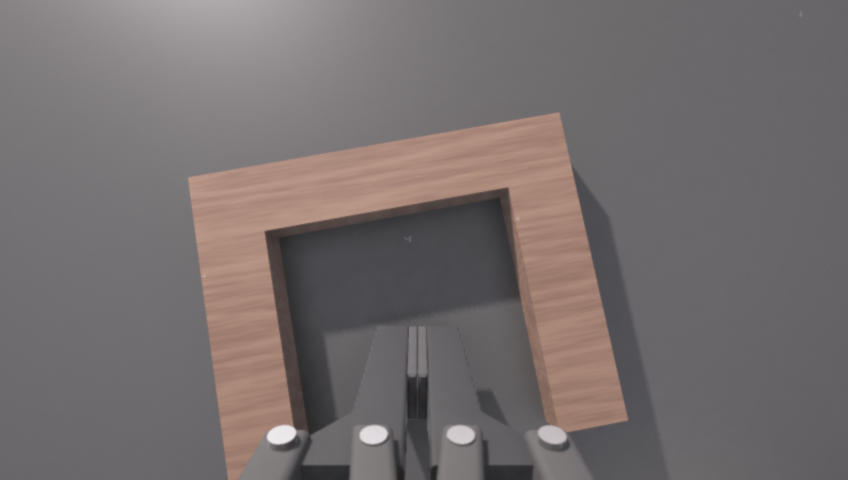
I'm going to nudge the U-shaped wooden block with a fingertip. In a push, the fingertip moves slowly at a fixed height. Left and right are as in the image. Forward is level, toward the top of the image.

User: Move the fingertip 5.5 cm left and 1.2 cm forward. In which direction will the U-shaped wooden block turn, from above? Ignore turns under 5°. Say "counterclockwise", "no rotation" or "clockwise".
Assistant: clockwise
